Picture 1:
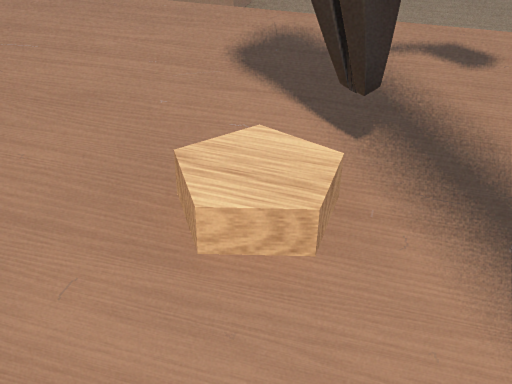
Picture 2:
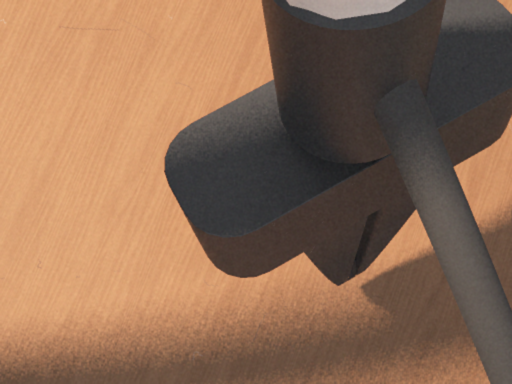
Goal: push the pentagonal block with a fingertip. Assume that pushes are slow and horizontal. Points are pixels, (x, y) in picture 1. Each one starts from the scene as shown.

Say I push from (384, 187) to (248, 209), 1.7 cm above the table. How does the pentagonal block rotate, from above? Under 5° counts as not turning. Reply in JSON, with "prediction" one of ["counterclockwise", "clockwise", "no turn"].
{"prediction": "clockwise"}

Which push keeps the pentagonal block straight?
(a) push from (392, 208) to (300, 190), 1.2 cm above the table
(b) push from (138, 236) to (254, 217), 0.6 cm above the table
(a)

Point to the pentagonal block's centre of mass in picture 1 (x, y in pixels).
(258, 187)

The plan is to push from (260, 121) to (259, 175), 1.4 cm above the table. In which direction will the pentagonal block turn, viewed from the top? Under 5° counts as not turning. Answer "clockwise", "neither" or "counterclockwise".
neither

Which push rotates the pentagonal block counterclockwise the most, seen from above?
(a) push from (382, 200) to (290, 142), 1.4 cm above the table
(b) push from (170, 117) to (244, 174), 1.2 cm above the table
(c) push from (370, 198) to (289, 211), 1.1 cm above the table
(a)

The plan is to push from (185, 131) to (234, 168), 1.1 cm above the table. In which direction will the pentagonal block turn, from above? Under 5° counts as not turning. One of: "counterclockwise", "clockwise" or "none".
none

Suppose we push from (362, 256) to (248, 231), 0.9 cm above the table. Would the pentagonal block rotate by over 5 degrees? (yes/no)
yes

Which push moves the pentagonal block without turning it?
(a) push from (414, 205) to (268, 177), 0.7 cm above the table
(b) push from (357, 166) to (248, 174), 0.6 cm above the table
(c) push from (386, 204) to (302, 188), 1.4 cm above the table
(c)
